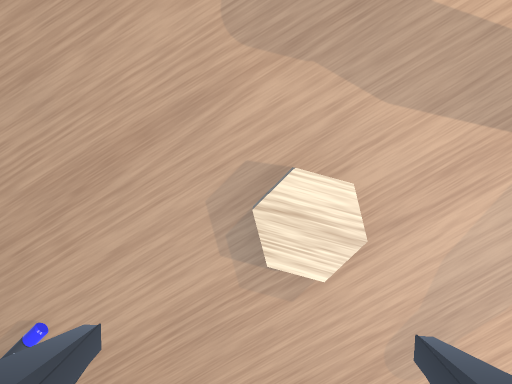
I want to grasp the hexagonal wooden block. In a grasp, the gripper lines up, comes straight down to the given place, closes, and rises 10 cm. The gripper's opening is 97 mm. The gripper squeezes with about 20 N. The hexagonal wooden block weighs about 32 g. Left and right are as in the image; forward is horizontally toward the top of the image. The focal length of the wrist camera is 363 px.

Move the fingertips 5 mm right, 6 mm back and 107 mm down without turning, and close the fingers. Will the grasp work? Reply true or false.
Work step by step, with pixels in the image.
Open fingertips: (186, 261) and (347, 266)
Their height above the table: 6 mm
Way in: clear.
The fingers overlap it by 11 mm from their tips.
They only catch its edge, so the first finger pushes it aside.
Answer: false

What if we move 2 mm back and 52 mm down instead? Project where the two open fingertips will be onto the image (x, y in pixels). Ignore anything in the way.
(152, 286) and (365, 293)

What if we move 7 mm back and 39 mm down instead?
(143, 308) and (374, 315)

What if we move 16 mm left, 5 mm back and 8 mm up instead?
(35, 366) and (368, 378)

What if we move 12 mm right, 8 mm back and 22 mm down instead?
(159, 328) and (419, 337)
